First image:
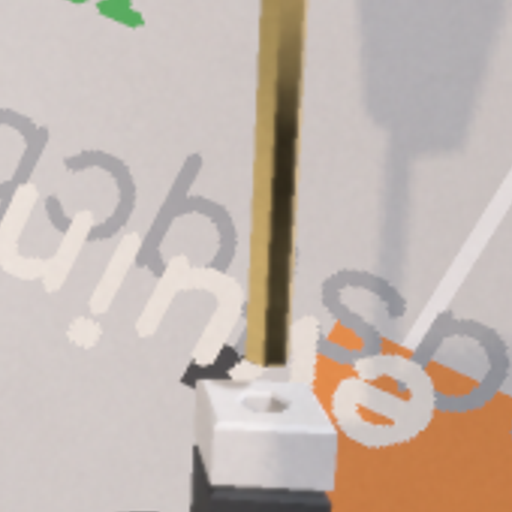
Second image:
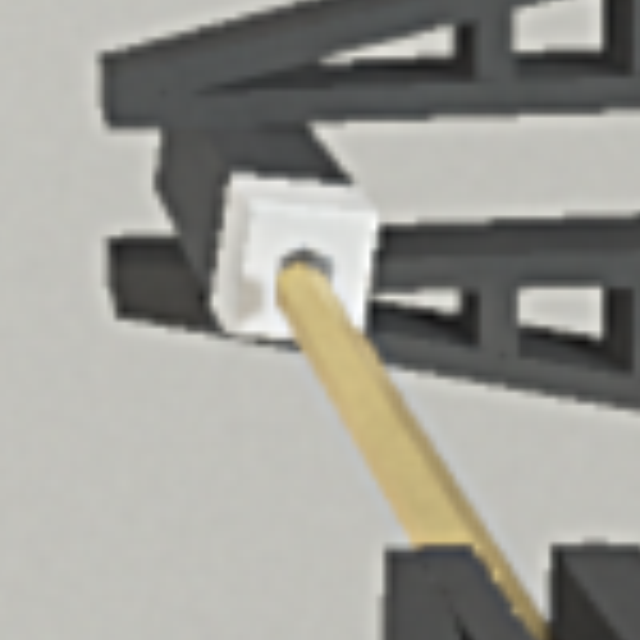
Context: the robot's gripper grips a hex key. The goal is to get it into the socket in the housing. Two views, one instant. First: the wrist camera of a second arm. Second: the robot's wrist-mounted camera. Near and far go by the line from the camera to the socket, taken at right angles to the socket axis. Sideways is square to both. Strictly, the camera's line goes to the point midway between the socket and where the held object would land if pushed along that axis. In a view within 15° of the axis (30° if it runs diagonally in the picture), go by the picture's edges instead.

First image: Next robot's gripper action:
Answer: Roll the hex key 7 deg clockwise, as seen from its back end. Shift the hex key 1.1 mm toward the viewer. Then push it straight in.
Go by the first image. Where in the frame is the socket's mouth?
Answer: (263, 401)
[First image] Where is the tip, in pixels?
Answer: (267, 360)
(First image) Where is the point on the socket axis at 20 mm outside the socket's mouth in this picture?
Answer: (279, 151)
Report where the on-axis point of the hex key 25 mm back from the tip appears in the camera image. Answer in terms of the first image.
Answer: (282, 42)
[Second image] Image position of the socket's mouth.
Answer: (303, 276)
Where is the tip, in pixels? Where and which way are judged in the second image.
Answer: (298, 287)
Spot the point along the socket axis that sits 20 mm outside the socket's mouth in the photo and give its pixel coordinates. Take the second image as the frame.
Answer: (393, 419)
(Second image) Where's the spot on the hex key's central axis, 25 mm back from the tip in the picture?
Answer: (420, 489)
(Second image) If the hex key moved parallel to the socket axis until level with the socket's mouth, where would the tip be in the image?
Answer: (287, 269)
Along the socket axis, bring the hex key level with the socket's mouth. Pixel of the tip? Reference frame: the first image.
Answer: (265, 395)
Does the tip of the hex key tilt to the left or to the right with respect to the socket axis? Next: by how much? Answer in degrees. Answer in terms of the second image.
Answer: 0 deg
